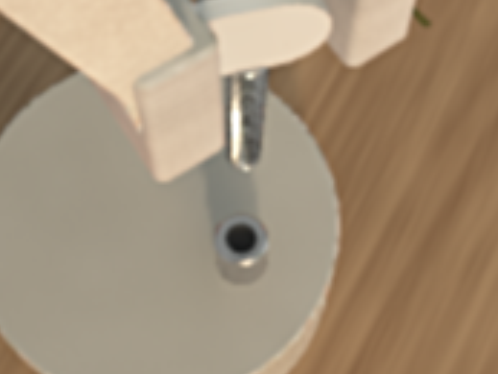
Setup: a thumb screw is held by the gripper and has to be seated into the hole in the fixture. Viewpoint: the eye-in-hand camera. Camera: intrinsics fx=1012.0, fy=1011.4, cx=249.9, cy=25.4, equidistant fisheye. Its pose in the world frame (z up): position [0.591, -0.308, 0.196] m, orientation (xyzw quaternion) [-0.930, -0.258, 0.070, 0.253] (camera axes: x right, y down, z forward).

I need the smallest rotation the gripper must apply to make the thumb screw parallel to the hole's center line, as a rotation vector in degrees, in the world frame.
[2, -1, 0]
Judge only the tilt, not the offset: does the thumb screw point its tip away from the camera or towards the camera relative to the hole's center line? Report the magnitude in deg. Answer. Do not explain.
1 deg towards
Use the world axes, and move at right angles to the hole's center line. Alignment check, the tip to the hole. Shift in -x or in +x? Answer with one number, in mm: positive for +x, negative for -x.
1.1
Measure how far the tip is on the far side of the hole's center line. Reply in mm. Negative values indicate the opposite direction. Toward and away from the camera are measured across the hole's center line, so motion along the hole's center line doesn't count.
3.0
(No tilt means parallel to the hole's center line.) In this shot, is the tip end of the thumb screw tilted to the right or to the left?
It's tilted to the left.
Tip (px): [243, 153]
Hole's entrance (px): [241, 238]
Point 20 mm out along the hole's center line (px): [240, 194]
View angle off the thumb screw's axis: 24 deg
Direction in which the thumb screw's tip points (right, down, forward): [-0.03, 0.52, 0.85]
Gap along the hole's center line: 27.7 mm
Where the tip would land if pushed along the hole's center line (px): [244, 220]
